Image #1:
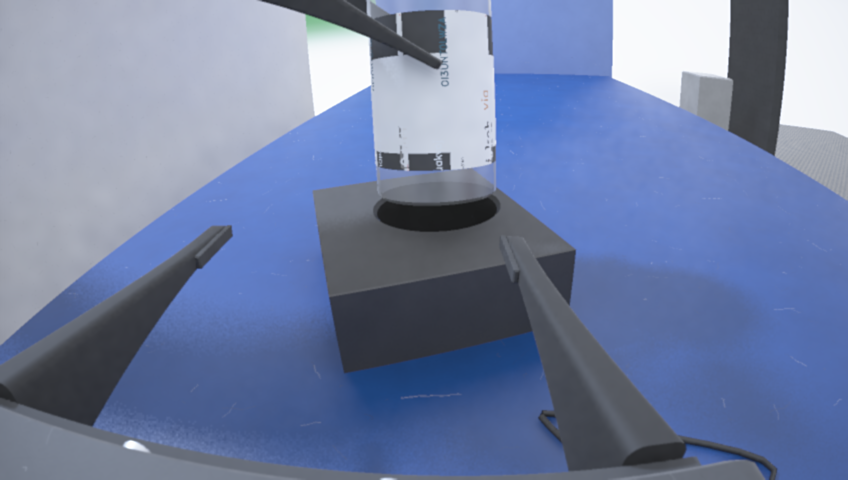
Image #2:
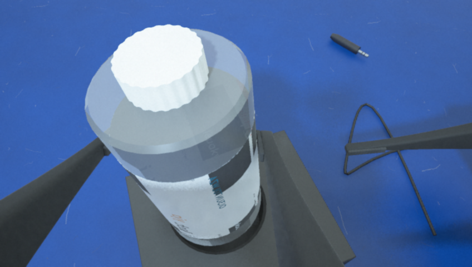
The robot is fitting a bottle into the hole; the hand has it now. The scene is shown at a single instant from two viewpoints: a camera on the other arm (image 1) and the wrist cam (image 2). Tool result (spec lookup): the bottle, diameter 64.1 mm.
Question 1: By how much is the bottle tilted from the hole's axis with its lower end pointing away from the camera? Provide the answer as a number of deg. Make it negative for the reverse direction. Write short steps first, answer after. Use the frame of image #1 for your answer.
If it were straight, the bottle would be seen about 70° from end-on
It's seen about 78° from end-on
Its upper end leans 78 - 70 = 8° farther from the camera, so its lower end points closer to the camera
Answer: -8
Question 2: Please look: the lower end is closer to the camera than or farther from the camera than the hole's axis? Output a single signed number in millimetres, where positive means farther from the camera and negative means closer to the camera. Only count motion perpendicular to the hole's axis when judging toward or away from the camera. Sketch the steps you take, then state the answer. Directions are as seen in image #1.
Image #1: lower end at [437, 192], hole at [436, 205]
Image #2: lower end at [214, 198], hole at [217, 203]
Let g be the gap along the axis, d the offset away from image #1's camera, and s the offset to the right in image #1
s ≈ 0.6 mm
In image #1 it looks 6.9 mm out along the axis: 0.93 g + 0.37 d = 6.9
In image #2 it looks -2.0 mm across the axis (right is positive): -1.0 d - 0.01 s = -2.0
Solving: g = 6.6 mm, d = 2.0 mm
Answer: 2.0
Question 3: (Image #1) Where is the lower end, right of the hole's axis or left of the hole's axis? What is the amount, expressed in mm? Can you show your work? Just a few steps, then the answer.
Lower end at [437, 192], hole at [436, 205]
Gap along the axis ≈ 6.7 mm
Pushed straight in, it lands at [437, 203]
Its miss has a component of 1.1 px right
Scale that way ≈ 1.83 px/mm
Offset = 1.1 / 1.83 = 0.6 mm
Answer: 0.6 mm right
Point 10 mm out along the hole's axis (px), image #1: [435, 187]
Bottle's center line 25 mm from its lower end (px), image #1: [435, 146]
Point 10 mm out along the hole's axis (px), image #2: [217, 197]
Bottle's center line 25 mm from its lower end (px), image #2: [207, 182]
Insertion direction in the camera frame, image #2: [-0.04, 0.58, 0.82]
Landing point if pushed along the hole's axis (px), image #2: [214, 202]
